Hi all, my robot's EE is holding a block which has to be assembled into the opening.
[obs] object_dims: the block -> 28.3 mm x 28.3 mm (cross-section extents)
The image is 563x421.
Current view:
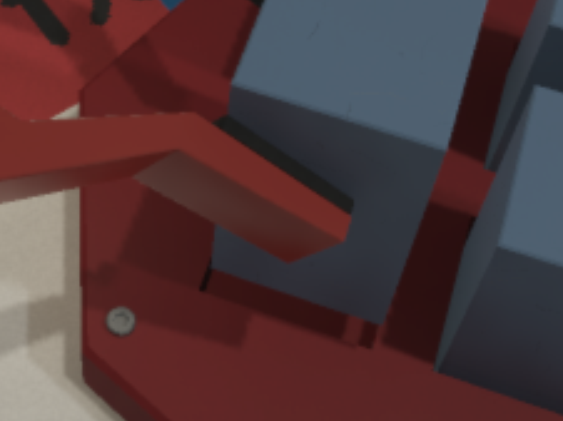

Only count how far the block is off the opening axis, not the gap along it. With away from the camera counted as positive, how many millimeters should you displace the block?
1.9 mm
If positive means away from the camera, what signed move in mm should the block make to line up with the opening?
+1.9 mm
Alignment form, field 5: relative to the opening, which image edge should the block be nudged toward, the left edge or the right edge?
Left edge
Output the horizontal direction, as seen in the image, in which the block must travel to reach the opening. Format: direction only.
left
